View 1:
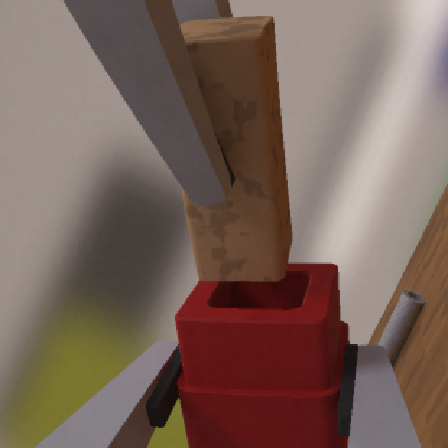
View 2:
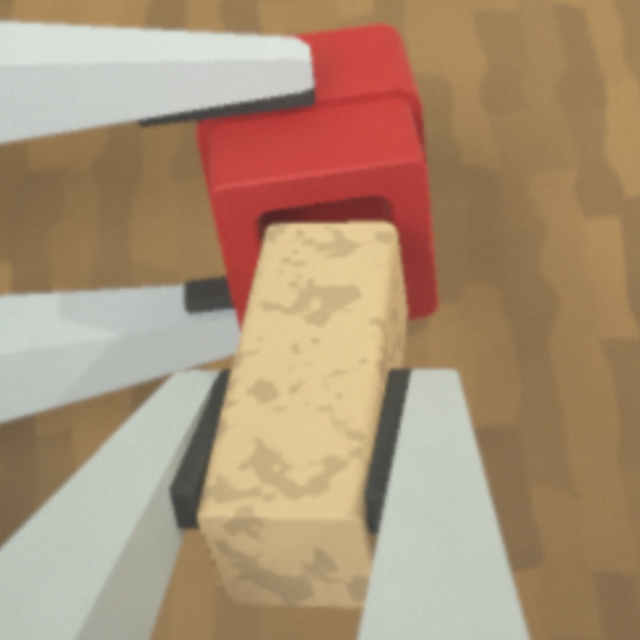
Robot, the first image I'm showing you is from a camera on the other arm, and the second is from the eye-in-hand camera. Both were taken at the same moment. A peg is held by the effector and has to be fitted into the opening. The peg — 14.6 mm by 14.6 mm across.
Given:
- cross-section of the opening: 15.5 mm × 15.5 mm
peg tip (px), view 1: (247, 257)
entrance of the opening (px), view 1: (261, 288)
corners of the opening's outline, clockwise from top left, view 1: (228, 270), (311, 271), (300, 308), (206, 306)
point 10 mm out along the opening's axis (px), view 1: (257, 233)
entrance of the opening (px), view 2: (329, 257)
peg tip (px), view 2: (338, 272)
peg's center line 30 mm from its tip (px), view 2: (304, 481)
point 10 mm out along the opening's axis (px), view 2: (338, 314)
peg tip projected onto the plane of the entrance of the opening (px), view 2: (333, 242)
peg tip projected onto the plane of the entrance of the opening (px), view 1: (249, 286)
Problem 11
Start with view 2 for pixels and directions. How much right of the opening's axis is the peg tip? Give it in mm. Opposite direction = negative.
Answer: +1
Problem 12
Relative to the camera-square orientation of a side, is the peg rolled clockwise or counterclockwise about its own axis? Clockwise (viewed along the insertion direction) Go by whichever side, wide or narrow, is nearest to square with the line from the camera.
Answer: counterclockwise
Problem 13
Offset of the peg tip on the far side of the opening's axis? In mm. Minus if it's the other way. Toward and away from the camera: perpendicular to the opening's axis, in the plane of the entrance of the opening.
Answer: -2
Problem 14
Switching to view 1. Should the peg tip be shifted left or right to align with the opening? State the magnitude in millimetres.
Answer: right, 2 mm
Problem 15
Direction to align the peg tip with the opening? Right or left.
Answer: right
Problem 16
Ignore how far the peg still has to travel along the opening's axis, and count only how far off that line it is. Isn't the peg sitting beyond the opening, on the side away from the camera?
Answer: Yes
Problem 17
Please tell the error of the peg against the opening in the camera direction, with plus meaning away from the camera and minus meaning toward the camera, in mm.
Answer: +1 mm
